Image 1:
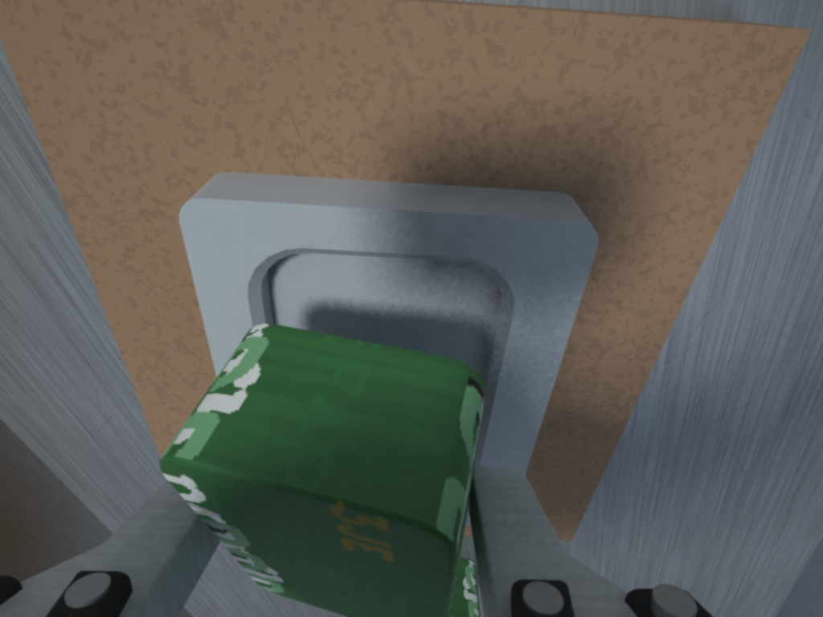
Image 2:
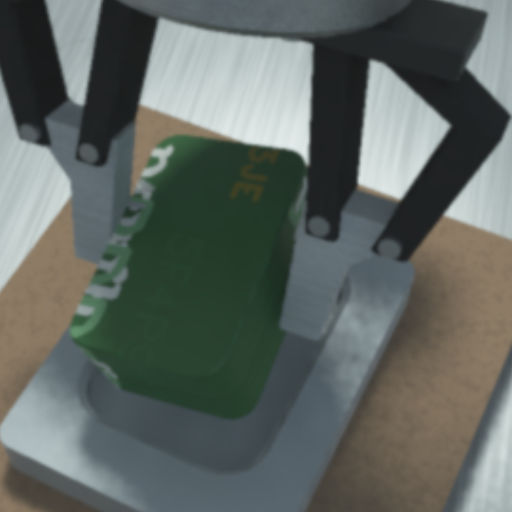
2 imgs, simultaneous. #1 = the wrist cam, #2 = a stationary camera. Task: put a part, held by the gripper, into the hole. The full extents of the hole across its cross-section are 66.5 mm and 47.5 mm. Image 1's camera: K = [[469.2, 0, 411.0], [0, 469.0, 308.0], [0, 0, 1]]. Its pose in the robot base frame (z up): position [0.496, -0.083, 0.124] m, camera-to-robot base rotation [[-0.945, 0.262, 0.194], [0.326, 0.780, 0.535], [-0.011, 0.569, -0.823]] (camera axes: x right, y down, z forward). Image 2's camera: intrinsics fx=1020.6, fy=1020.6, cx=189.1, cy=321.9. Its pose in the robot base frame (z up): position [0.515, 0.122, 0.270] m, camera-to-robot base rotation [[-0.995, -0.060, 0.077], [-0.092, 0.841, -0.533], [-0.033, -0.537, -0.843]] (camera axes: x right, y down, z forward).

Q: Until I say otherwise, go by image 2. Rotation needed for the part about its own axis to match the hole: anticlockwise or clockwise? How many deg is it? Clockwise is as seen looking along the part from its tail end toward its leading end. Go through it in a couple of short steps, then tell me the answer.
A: Across its leading end, its midline runs from (174, 403) to (261, 200)
Matched to the hole, that would run from (168, 401) to (268, 201)
So it's rolled about 4° anticlockwise
Answer: 4° clockwise
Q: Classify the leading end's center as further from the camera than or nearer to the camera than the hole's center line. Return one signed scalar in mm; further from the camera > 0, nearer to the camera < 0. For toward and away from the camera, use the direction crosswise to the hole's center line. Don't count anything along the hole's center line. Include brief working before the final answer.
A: Image 2: leading end at (219, 297), hole at (217, 334)
Image 1: leading end at (373, 438), hole at (379, 393)
Let g be the gap along the axis, d the offset away from image 2's camera, and s the offset to the right in image 2
s ≈ 0.7 mm
In image 2 it looks 8.9 mm out along the axis: 0.53 g + 0.85 d = 8.9
In image 1 it looks 8.7 mm out along the axis: 0.71 g - 0.61 d - 0.36 s = 8.7
Solving: g = 14.1 mm, d = 1.7 mm
Answer: 1.7
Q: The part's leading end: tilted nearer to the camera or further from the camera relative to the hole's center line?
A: Further
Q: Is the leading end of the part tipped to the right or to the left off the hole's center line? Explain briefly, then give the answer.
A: Leading end at (219, 297)
20 mm back along its center line: (193, 255)
If it were straight, that would be at (219, 248)
The difference has a component of 26.0 px to the left
At about 4.39 px/mm, that's 26.0 / 4.39 = 5.9 mm
Its tail end leans asin(5.9 / 20) = 17° that way, so its leading end points to the right
Answer: Right
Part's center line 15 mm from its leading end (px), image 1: (346, 513)
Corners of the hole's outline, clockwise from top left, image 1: (251, 254), (512, 269), (466, 488), (285, 479)
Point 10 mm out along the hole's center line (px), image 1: (375, 428)
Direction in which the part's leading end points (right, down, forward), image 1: [0.26, -0.68, 0.68]
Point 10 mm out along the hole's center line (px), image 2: (217, 312)
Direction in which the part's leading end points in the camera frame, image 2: [0.33, 0.46, 0.83]
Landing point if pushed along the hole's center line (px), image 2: (220, 328)
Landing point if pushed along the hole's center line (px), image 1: (378, 387)
